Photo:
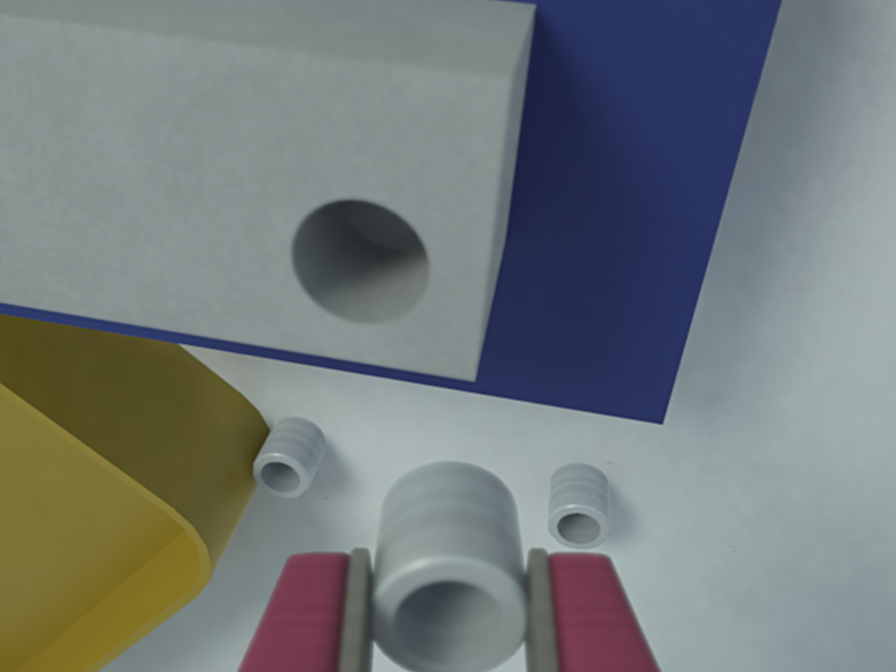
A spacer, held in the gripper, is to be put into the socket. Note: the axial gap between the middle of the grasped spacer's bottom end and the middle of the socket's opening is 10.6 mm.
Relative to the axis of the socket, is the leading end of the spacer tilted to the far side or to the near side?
Far side

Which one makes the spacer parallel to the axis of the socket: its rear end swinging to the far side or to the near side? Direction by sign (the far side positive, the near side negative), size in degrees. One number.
10

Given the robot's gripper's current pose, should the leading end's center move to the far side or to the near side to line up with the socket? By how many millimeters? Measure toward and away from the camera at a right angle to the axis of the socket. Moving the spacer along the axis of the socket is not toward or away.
22 mm to the near side

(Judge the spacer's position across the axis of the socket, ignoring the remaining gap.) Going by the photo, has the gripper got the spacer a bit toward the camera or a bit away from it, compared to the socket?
A bit away from the camera, 22 mm.

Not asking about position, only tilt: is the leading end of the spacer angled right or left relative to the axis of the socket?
Left
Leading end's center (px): (449, 518)
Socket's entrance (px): (359, 264)
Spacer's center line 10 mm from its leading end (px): (449, 586)
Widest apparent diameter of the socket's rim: 143 px
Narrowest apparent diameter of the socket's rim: 119 px
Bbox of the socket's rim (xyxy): [291, 199, 429, 323]
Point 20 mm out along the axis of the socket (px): (300, 373)
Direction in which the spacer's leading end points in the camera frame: [0.00, -0.36, 0.93]
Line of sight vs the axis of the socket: 33 deg
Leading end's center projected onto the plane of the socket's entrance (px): (462, 453)
